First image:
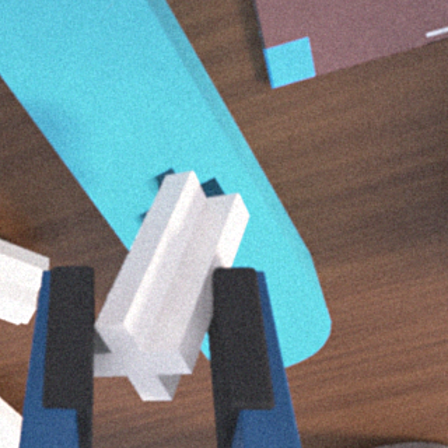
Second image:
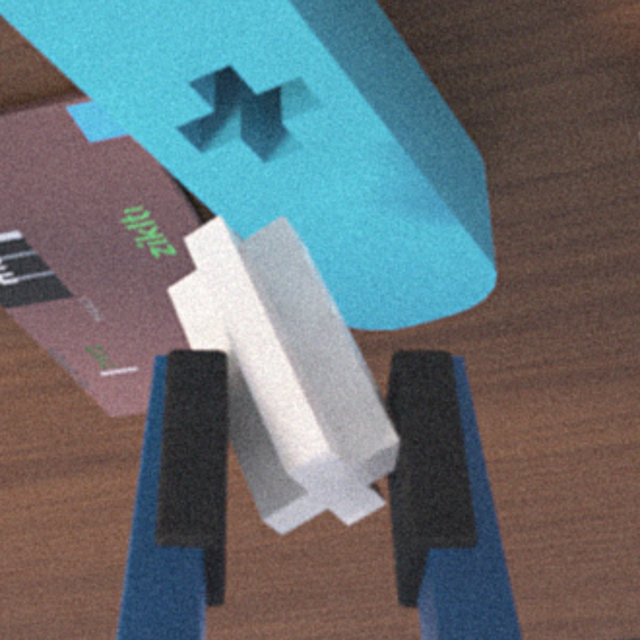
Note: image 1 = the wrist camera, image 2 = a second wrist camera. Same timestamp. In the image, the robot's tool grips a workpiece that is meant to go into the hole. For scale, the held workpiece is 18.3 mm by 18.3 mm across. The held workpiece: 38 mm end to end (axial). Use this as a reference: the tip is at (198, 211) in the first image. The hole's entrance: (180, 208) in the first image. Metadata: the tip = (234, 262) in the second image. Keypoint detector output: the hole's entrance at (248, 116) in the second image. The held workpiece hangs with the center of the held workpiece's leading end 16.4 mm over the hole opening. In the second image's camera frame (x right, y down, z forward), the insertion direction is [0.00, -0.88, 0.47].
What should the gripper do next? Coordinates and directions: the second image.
Tilt the workpiece's rear end 19° to the left and 10° away from the viewer, pivoting on its tip. Roll it 5° anticlockwise, as seen from its rear end. Move the workpiece 2 mm to the right and 10 mm toward the viewer. Then slide it straight in.

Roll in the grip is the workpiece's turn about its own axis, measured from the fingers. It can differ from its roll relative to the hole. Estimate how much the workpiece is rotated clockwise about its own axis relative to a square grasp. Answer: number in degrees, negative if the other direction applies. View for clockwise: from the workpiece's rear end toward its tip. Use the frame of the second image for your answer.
-28
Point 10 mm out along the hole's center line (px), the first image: (183, 236)
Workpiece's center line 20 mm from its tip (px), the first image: (166, 286)
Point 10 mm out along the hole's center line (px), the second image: (247, 177)
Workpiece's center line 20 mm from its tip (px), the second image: (285, 374)
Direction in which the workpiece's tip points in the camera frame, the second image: [-0.33, -0.75, 0.58]
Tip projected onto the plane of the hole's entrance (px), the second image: (235, 164)
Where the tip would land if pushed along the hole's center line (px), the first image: (192, 166)
